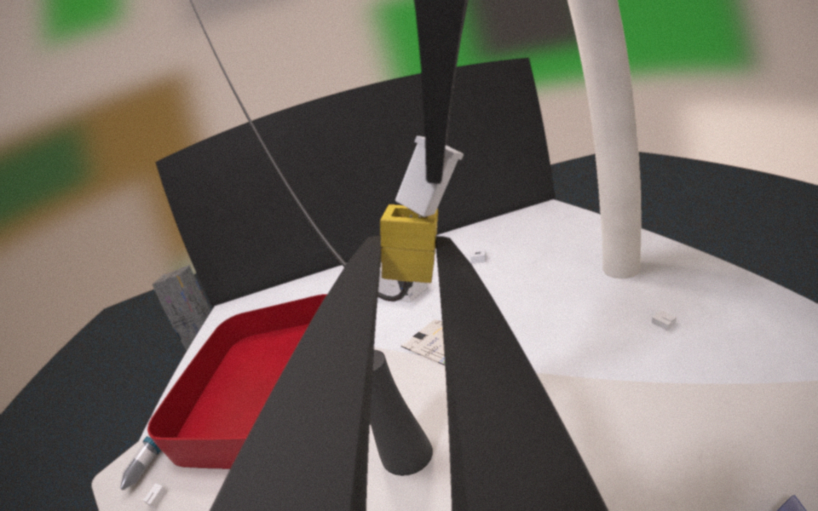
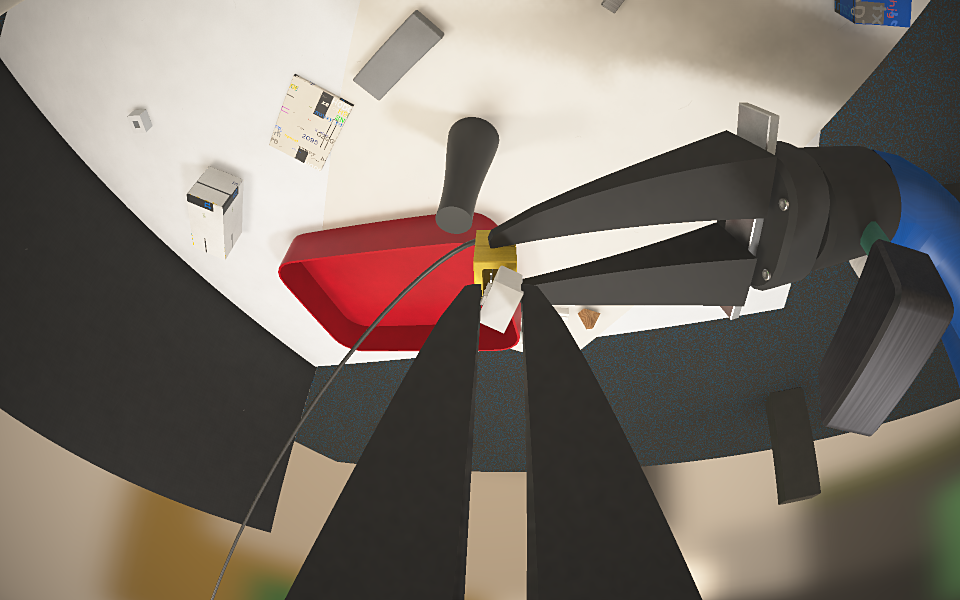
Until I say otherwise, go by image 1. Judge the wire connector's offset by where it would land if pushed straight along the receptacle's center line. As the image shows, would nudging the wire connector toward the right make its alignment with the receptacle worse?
Yes
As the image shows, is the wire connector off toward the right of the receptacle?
Yes
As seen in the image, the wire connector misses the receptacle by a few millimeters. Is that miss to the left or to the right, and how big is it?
To the right, 1.4 mm
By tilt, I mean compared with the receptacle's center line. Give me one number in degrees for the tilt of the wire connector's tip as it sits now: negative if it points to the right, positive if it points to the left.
+19°
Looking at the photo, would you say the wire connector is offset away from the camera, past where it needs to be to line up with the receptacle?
No
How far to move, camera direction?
3.5 mm away from the camera.
